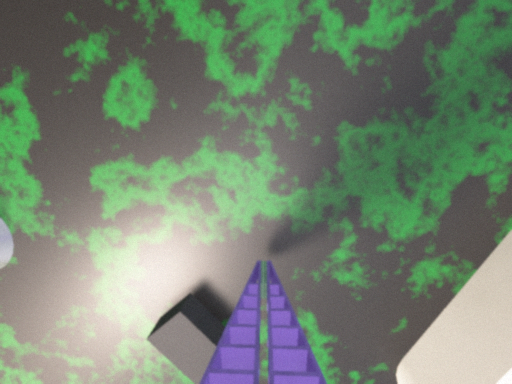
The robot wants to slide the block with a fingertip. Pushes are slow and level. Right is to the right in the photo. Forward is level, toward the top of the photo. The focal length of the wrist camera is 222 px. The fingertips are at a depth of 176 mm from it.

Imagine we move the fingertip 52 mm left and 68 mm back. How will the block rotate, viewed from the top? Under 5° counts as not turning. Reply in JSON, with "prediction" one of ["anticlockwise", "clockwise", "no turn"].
{"prediction": "no turn"}

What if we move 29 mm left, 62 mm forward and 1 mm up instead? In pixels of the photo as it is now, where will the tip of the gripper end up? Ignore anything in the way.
(225, 190)

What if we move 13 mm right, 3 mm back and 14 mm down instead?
(279, 262)

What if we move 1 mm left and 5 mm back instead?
(262, 272)
